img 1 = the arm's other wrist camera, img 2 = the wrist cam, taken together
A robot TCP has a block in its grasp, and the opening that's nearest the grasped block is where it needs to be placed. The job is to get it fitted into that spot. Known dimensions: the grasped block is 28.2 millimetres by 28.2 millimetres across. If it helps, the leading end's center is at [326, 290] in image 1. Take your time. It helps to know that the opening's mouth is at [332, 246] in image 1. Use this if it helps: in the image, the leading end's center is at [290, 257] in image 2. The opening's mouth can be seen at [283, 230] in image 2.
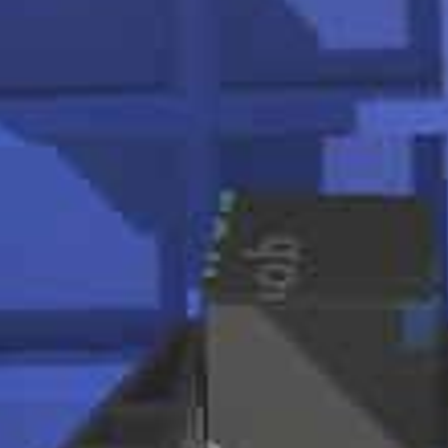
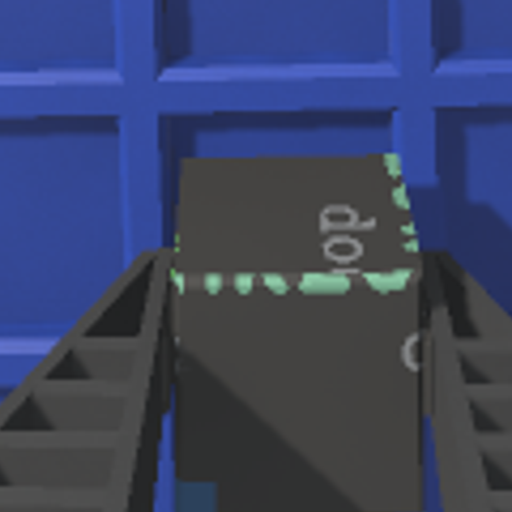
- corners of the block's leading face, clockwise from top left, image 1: [228, 193], [422, 197], [424, 388], [231, 382]
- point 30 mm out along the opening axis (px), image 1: [336, 395]
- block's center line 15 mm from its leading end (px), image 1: [323, 365]
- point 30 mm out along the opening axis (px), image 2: [283, 396]
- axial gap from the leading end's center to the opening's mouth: 7.9 mm
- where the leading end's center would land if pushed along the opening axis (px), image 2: [290, 219]
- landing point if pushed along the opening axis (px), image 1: [325, 256]
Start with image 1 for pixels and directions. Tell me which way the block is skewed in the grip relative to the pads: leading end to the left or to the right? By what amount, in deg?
2° right
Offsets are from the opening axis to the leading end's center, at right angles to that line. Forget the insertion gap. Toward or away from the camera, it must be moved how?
Toward the camera
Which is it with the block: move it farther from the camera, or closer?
Move it closer to the camera, 1.4 mm.
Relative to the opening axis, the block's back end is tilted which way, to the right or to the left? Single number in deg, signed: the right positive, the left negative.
-2
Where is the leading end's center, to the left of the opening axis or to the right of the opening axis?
left
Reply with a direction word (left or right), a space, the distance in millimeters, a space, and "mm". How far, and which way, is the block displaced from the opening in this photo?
left 1.0 mm
